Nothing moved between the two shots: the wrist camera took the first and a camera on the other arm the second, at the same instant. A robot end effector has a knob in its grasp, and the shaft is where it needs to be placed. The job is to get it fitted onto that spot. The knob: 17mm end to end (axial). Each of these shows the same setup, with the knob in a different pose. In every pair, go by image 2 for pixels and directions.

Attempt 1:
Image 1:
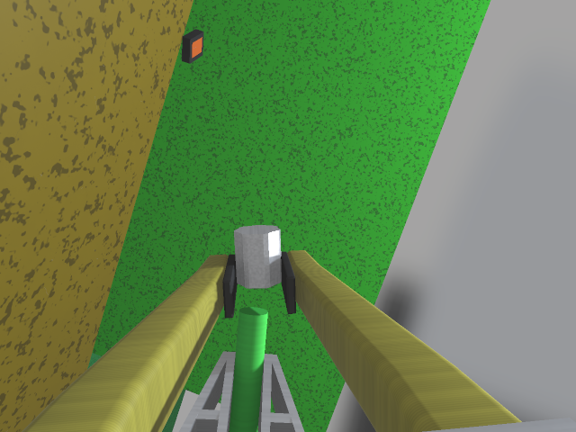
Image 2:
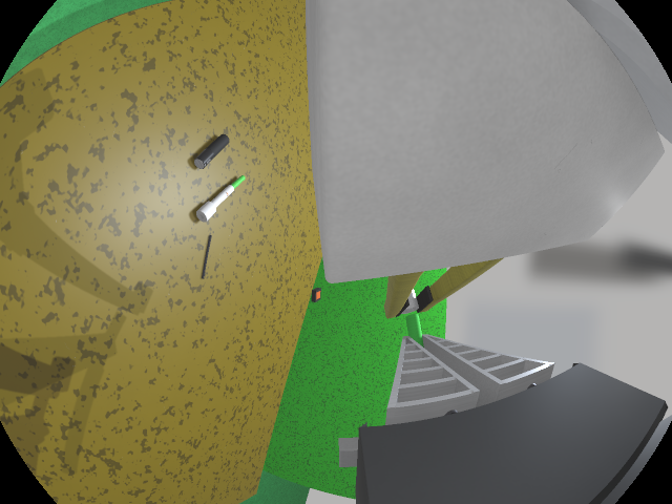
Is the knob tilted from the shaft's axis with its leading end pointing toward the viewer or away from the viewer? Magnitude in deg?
Away, 9.8 deg
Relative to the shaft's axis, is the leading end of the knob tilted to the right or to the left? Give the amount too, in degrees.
Right, 4.3 deg

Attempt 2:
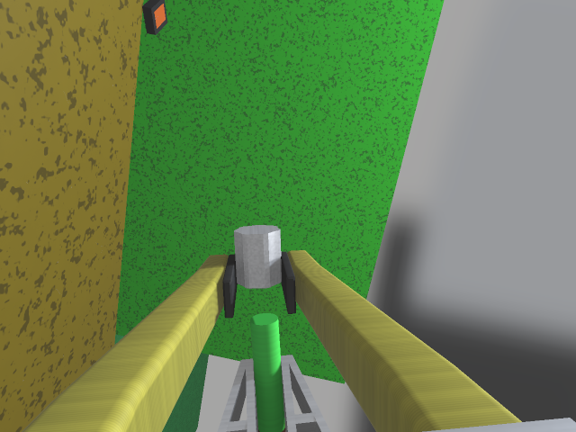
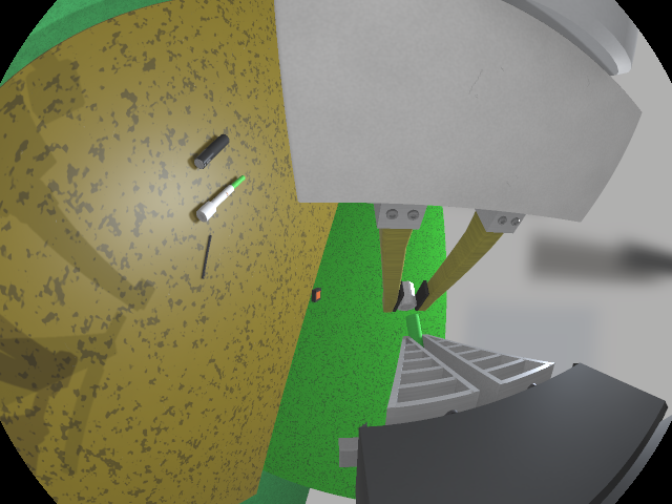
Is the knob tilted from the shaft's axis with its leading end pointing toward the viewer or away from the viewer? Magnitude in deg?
Away, 0.5 deg
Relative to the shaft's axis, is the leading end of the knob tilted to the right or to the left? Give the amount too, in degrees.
Left, 1.7 deg
